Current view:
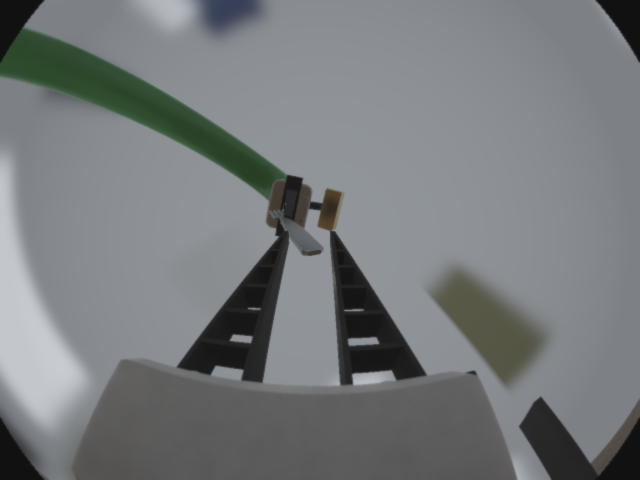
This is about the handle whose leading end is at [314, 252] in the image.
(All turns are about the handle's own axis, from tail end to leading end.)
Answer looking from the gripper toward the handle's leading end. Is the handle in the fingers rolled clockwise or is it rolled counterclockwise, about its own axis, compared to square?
clockwise

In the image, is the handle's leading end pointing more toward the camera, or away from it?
toward

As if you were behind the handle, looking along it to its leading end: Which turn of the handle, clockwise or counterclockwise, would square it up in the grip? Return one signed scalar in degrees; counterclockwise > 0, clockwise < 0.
16

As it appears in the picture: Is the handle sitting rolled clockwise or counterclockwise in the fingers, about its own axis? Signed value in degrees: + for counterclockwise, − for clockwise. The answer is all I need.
16
